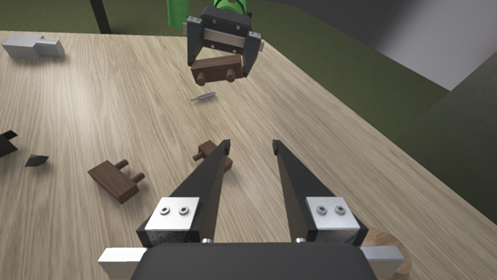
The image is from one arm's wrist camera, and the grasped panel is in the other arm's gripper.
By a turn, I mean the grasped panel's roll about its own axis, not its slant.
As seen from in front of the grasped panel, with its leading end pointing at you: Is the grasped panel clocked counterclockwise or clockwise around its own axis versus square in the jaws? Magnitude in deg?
20 deg counterclockwise

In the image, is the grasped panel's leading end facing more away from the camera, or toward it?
toward
